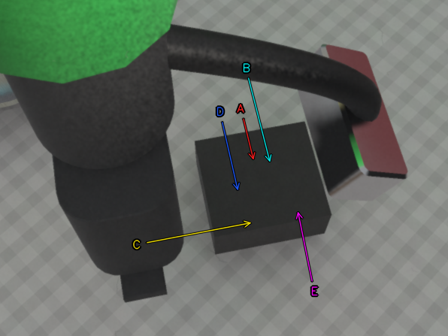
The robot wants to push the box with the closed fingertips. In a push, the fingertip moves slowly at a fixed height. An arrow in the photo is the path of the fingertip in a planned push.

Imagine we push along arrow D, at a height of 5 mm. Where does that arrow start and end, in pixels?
From (222, 122) to (237, 189)

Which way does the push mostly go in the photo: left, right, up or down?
down

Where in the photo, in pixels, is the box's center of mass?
(260, 187)

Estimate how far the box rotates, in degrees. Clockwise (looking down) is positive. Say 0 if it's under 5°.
-16
